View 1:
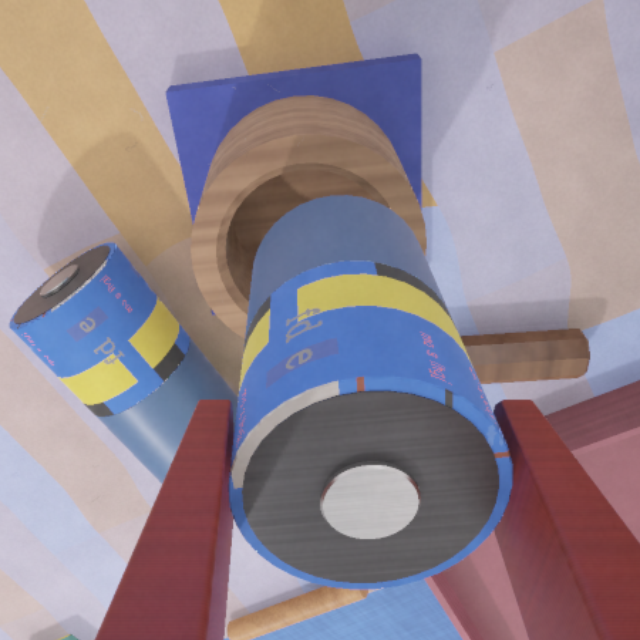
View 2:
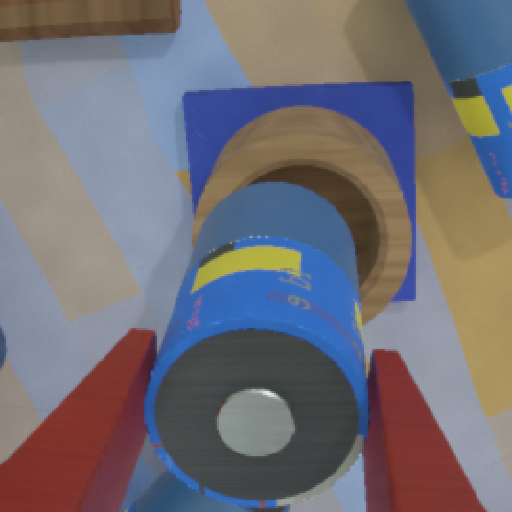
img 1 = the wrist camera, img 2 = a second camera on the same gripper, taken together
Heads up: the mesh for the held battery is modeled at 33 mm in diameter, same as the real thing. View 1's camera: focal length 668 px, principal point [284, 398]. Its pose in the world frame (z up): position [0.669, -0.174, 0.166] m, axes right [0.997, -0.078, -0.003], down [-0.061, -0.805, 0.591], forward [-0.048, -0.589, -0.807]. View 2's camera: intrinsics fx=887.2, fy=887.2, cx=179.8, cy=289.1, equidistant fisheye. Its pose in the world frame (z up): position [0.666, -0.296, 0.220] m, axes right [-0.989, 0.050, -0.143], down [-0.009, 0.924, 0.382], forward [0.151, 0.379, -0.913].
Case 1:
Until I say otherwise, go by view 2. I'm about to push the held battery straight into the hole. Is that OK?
Not yet. Tilt the held battery's back end 2° toward the viewer, pivoting on its tip. Move the held battery 5.4 mm to the right. Then slide it straight in.

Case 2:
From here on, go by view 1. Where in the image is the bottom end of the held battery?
[338, 280]

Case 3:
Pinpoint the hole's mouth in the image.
[308, 256]

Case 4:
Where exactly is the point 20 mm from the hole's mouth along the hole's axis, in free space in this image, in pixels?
[311, 302]

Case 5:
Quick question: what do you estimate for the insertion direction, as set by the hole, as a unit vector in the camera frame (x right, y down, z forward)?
[0.00, -0.59, 0.81]

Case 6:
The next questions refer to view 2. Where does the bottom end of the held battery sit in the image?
[274, 258]

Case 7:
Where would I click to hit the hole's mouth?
[301, 243]

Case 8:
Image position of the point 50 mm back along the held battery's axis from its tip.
[260, 381]

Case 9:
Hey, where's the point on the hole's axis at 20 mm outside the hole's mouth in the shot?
[300, 277]

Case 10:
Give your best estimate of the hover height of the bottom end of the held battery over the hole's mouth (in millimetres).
10.7 mm

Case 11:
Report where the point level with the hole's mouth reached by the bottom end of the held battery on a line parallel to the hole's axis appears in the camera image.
[277, 240]

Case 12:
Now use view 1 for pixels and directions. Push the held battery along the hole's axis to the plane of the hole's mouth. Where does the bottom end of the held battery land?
[334, 256]
